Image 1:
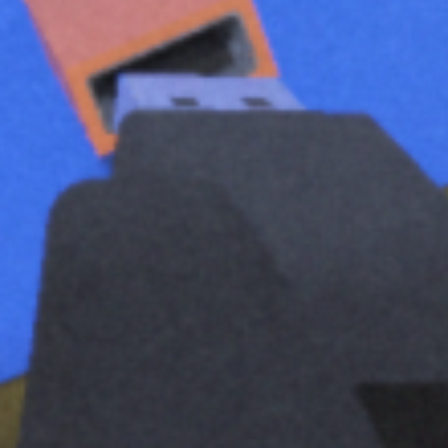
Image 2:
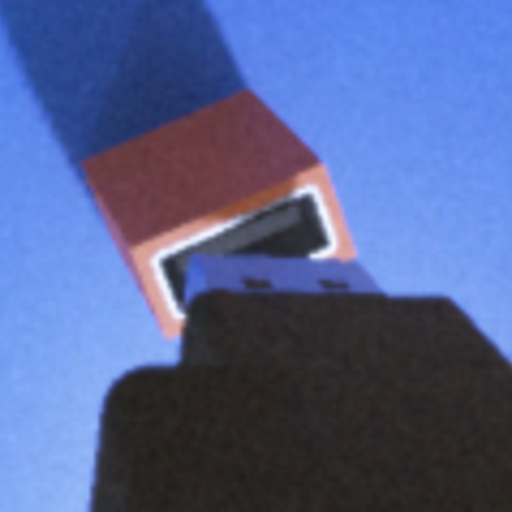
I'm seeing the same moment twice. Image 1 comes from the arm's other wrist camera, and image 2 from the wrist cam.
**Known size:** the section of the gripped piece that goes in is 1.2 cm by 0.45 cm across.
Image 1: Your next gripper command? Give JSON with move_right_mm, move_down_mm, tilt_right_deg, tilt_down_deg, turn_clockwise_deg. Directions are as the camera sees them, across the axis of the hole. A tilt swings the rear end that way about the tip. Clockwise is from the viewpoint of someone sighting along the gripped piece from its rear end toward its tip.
{"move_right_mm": 0.0, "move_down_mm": 0.0, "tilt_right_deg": -1, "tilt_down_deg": 0, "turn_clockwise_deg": -27}
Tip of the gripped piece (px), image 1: [196, 105]
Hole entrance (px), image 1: [173, 73]
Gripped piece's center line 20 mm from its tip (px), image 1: [277, 215]
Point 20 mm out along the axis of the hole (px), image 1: [244, 172]
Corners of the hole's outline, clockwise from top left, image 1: [88, 79], [236, 13], [256, 67], [109, 132]
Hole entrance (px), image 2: [245, 252]
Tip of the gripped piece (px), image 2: [270, 287]
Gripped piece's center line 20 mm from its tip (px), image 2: [351, 403]
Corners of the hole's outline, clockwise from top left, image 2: [156, 258], [312, 189], [333, 246], [178, 315]
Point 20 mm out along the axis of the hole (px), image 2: [322, 357]
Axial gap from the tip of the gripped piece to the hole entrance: 7.2 mm
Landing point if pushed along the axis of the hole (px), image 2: [245, 253]
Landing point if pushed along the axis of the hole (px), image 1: [173, 72]
